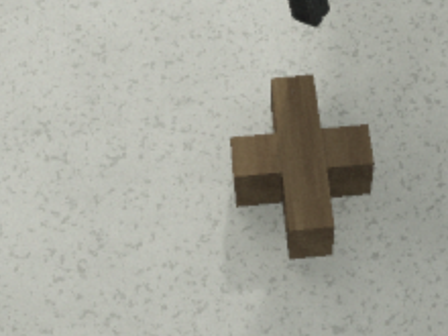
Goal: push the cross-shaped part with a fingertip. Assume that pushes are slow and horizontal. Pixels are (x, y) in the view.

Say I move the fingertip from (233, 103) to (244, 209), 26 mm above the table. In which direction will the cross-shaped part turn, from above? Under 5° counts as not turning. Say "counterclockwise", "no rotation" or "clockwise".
counterclockwise
